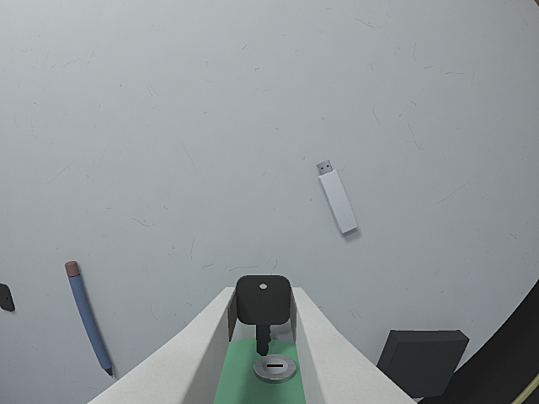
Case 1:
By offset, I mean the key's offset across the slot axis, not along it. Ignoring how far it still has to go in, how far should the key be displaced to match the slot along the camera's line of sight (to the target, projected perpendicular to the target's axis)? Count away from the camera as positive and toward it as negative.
-8.0 mm

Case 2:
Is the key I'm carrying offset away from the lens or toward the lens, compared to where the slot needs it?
It's offset away from the lens.

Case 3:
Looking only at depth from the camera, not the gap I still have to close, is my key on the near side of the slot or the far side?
It's on the far side.

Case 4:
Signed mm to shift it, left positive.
-6.1 mm
